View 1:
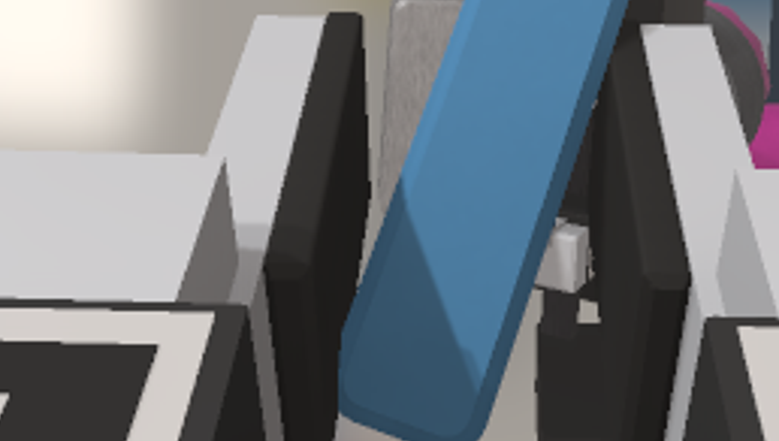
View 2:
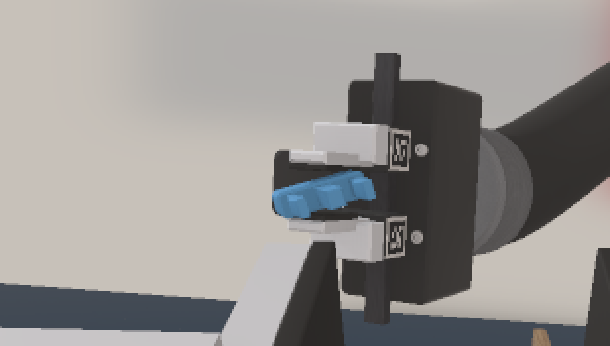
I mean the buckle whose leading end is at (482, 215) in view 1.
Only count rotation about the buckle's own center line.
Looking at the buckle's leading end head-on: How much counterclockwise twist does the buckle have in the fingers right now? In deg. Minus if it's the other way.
+18
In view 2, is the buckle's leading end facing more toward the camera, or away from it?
Toward
